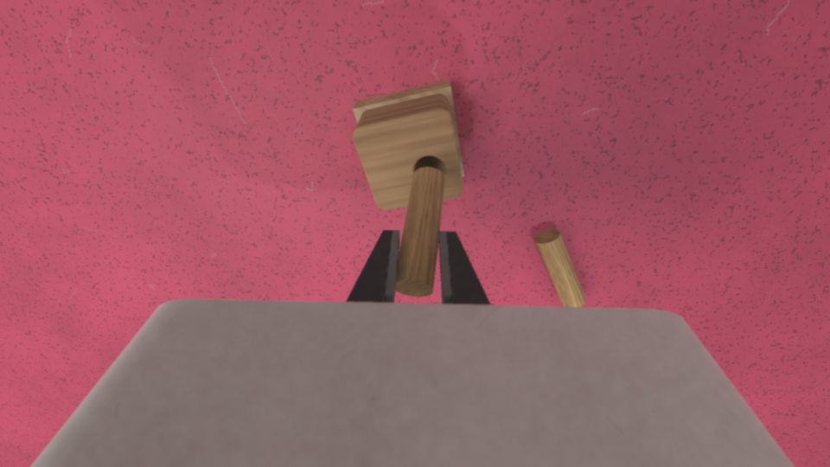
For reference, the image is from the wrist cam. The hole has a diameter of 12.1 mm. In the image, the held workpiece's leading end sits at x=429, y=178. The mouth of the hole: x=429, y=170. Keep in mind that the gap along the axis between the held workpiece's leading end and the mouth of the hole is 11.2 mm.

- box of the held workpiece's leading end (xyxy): [413, 167, 445, 189]
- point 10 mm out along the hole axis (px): x=429, y=183
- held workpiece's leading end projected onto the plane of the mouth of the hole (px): x=428, y=164
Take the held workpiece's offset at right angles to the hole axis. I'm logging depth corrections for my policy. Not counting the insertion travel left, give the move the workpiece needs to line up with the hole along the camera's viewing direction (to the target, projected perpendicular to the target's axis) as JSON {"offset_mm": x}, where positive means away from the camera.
{"offset_mm": 2.6}
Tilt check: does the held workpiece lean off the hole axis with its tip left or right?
right
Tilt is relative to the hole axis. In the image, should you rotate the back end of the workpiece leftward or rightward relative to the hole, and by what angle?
Rightward, 7°
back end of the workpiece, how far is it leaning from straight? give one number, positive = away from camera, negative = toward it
+19°
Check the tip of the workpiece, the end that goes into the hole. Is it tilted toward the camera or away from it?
Toward the camera
